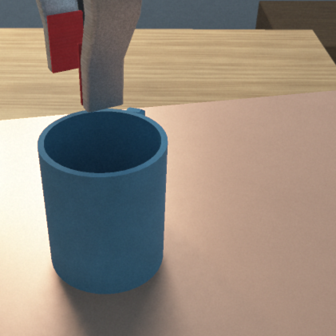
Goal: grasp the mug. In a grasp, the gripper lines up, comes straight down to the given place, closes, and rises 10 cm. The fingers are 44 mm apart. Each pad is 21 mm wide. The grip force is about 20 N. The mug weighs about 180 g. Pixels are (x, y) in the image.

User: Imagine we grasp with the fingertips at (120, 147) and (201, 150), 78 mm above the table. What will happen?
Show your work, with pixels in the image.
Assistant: Way in: clear.
The fingers overlap it by 6 mm from their tips.
Width at the pads: 5 mm
Once gripped, the pads press on it about 10° from head-on.
Weight: about 180 g
Center of mass: (108, 201), 32 mm horizontally from the middle of where it's gripped
The pads can hold that.
Answer: It's held firmly, and lifts cleanly.
